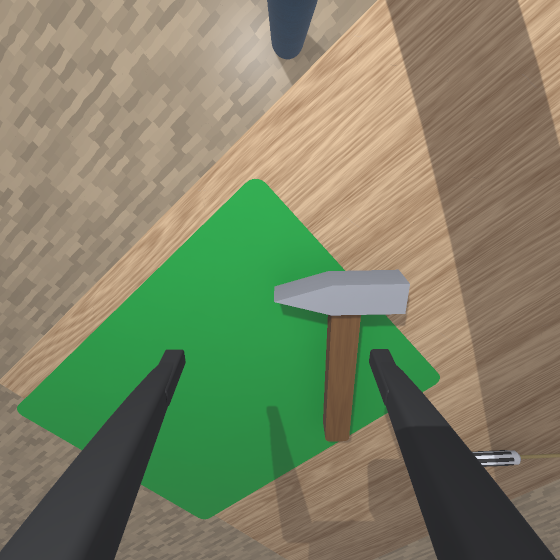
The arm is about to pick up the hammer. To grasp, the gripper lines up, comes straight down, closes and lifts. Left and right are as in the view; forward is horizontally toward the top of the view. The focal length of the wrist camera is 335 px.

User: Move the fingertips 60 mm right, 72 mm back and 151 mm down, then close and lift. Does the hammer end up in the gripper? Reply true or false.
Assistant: true
